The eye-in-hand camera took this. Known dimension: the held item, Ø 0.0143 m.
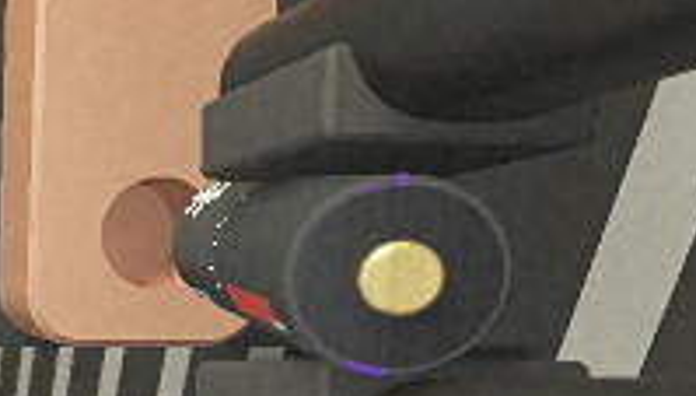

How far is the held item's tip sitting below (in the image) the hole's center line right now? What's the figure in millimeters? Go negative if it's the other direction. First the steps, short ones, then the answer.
Tip at (242, 242), hole at (158, 233)
Gap along the axis ≈ 26.2 mm
Pushed straight in, it lands at (154, 242)
Its miss has a component of 9.2 px down in the image
Scale that way ≈ 7.68 px/mm
Offset = 9.2 / 7.68 = 1.2 mm
Answer: 1.2
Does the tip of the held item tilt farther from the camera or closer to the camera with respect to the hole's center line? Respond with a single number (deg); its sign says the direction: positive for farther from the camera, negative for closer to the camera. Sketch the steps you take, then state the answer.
If it were straight, the held item would be seen about 23° from end-on
It's seen about 12° from end-on
Its rear end leans 23 - 12 = 11° closer to the camera, so its tip points farther from the camera
Answer: 11
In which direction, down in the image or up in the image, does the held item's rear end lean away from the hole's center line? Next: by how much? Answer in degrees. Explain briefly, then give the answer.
Tip at (242, 242)
50 mm back along its center line: (397, 277)
If it were straight, that would be at (564, 243)
The difference has a component of 34.0 px down in the image
At about 14.58 px/mm, that's 34.0 / 14.58 = 2.3 mm
Its rear end leans asin(2.3 / 50) = 3° that way, so its tip points up in the image
Answer: down, 3 deg
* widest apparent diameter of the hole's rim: 117 px
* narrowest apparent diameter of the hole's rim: 110 px
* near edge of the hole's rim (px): (101, 233)
